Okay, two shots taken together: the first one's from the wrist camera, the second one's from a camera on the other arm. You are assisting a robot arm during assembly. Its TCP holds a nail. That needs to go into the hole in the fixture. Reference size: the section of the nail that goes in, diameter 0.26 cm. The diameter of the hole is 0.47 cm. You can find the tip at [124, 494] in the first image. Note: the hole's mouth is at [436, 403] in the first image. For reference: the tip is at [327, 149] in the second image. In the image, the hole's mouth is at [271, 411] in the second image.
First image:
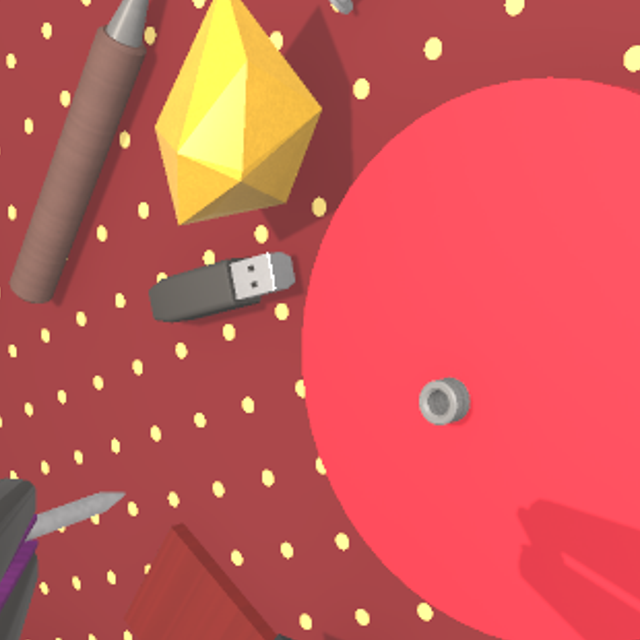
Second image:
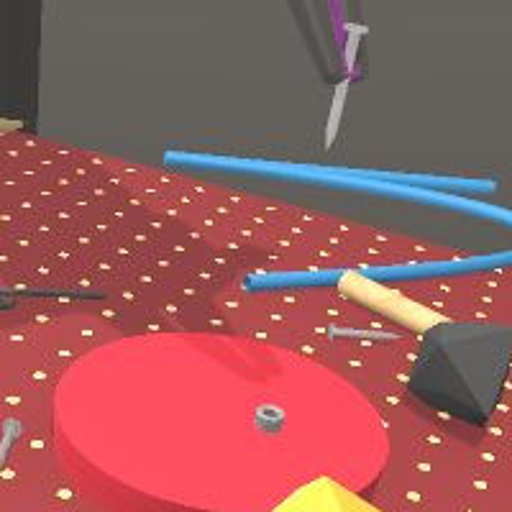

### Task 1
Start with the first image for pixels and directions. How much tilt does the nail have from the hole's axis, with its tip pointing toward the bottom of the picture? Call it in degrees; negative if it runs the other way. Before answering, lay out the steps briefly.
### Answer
Tip at [124, 494]
10 mm back along its center line: [63, 516]
If it were straight, that would be at [62, 511]
The difference has a component of 5.1 px toward the bottom of the picture
At about 7.93 px/mm, that's 5.1 / 7.93 = 0.6 mm
Its tail end leans asin(0.6 / 10) = 3° that way, so its tip points toward the top of the picture
So: -3
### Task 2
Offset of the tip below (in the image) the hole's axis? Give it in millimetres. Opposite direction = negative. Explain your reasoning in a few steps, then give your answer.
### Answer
Tip at [124, 494], hole at [436, 403]
Gap along the axis ≈ 75.0 mm
Pushed straight in, it lands at [439, 406]
Its miss has a component of 3.3 px toward the bottom of the picture
Scale that way ≈ 5.44 px/mm
Offset = 3.3 / 5.44 = 0.6 mm
So: 0.6
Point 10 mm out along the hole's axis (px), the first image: [404, 412]
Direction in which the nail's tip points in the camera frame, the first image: [0.66, -0.27, 0.70]
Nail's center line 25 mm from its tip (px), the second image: [353, 37]
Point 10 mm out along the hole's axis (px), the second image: [278, 382]
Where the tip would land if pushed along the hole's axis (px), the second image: [270, 410]
